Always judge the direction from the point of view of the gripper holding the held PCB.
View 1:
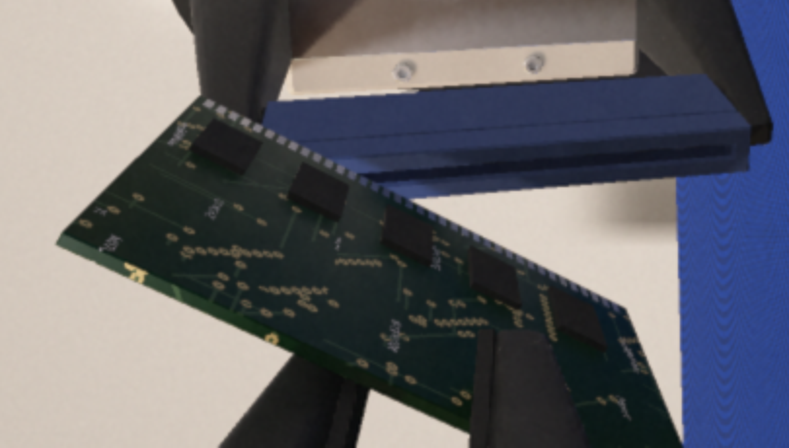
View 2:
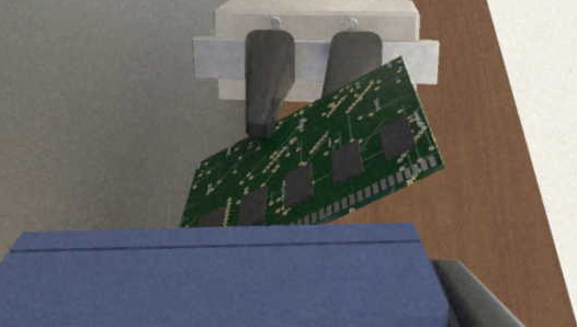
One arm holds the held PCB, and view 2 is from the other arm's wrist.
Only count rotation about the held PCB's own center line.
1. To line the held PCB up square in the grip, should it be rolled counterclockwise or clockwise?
counterclockwise
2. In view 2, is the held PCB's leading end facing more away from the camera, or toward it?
toward
